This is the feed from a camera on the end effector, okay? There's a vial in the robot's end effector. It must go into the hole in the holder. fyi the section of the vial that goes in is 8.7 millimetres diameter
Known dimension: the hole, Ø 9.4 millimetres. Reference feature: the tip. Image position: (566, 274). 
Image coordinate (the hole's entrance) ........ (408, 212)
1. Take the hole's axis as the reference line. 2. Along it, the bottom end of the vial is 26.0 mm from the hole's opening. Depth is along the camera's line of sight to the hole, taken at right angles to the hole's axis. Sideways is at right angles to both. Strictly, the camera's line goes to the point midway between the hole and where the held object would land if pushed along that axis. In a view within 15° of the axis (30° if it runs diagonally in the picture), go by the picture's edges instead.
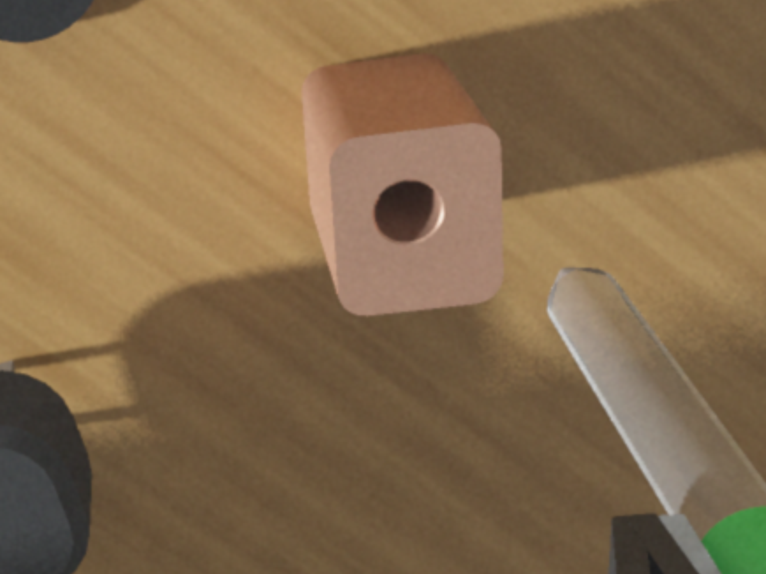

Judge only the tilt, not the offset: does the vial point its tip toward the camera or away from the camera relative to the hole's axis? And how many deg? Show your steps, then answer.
Tip at (566, 274)
50 mm back along its center line: (709, 488)
If it were straight, that would be at (709, 488)
The difference has a component of 0.0 px away from the camera
At about 8.79 px/mm, that's 0.0 / 8.79 = 0.0 mm
Its tail end leans asin(0.0 / 50) = 0° that way
Answer: 0°

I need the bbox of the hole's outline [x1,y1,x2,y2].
[374, 181, 441, 242]

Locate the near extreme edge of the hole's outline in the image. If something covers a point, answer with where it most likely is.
(392, 185)

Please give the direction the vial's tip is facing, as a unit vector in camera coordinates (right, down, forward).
[0.03, -0.43, 0.90]

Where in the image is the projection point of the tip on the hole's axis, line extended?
(443, 287)

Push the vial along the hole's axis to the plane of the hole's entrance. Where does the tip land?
(517, 200)

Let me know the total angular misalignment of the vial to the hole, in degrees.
0°
